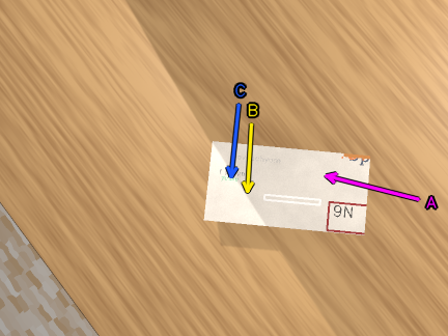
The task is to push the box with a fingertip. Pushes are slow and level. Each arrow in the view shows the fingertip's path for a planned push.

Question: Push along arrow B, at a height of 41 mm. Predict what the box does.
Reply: It slides, and turns counterclockwise by about 30° (seen from above).
